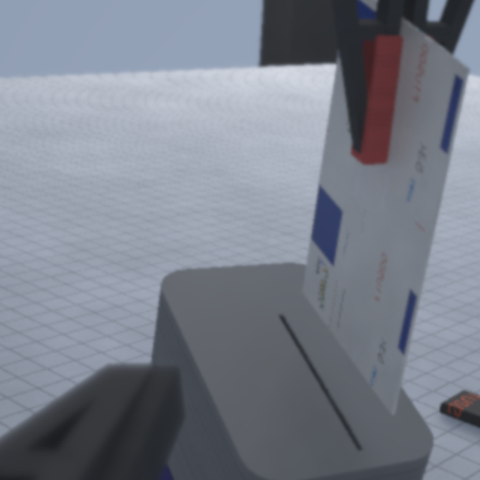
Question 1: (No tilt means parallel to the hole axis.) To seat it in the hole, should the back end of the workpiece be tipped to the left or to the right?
right

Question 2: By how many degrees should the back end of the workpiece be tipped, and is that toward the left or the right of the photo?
3°, toward the right.

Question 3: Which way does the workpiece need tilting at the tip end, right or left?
Left

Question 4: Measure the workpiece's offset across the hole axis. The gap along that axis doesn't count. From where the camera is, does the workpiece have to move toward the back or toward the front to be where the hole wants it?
front

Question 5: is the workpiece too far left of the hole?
no
